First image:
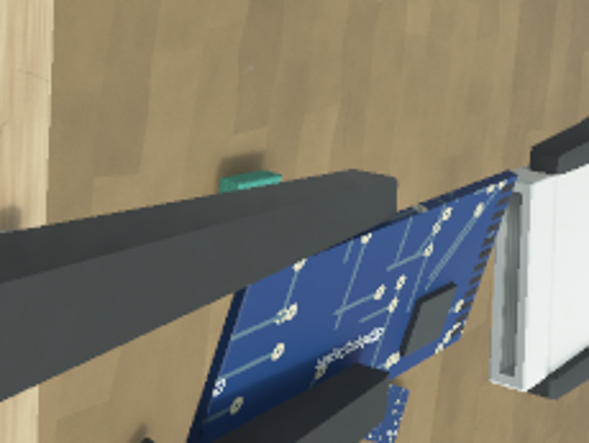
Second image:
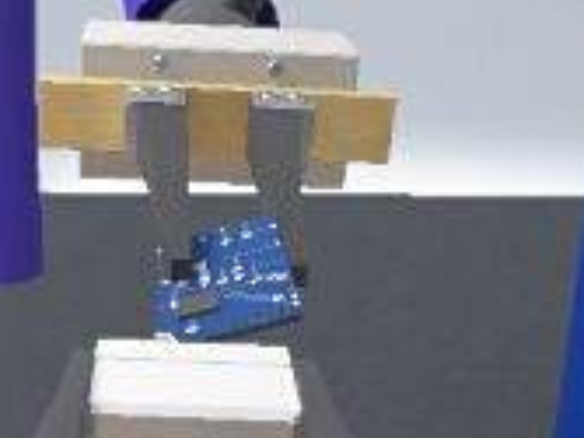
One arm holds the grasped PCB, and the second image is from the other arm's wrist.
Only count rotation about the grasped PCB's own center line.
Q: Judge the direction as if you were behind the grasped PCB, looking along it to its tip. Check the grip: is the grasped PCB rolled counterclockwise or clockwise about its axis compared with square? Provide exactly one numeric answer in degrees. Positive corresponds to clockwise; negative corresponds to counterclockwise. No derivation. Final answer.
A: +18.4
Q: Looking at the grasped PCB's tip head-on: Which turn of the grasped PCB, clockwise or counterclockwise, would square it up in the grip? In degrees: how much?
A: clockwise, 18.4 deg
